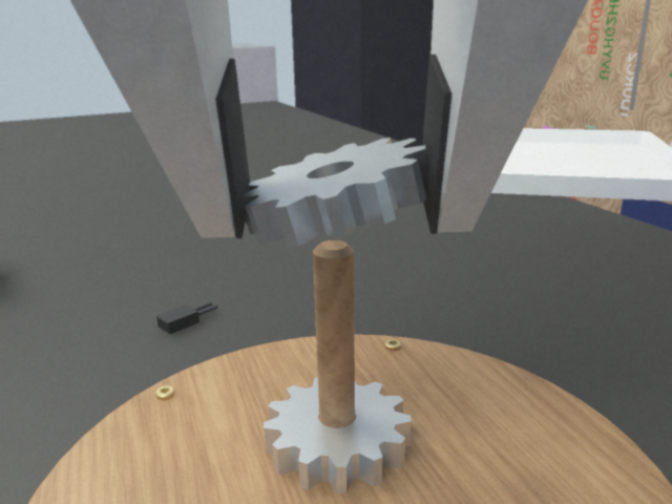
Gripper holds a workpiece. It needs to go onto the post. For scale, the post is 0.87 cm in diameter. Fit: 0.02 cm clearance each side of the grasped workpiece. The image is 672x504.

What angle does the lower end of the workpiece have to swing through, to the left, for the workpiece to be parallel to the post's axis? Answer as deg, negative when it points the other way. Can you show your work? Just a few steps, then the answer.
Lower end at (340, 205)
10 mm back along its center line: (325, 154)
If it were straight, that would be at (339, 152)
The difference has a component of 13.5 px to the left
At about 5.53 px/mm, that's 13.5 / 5.53 = 2.4 mm
Its rear end leans asin(2.4 / 10) = 14° that way, so its lower end points to the right
Answer: +14
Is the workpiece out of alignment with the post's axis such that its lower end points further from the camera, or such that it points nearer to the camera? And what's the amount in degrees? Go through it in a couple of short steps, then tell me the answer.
If it were straight, the workpiece would be seen about 73° from end-on
It's seen about 73° from end-on
Its rear end leans 73 - 73 = 0°
Answer: 0°
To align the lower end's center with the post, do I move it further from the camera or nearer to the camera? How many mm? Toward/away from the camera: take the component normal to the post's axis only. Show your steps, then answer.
Lower end at (340, 205), post at (333, 245)
Gap along the axis ≈ 12.5 mm
Pushed straight on, it lands at (341, 267)
Its miss has a component of 22.3 px nearer to the camera
Scale that way ≈ 1.81 px/mm
Offset = 22.3 / 1.81 = 12.3 mm
Answer: 12.3 mm further
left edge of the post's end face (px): (319, 245)
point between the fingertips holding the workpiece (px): (335, 210)
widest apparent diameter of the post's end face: 28 px
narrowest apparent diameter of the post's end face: 10 px
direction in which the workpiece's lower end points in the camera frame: [0.26, 0.89, 0.36]
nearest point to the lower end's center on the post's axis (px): (331, 188)
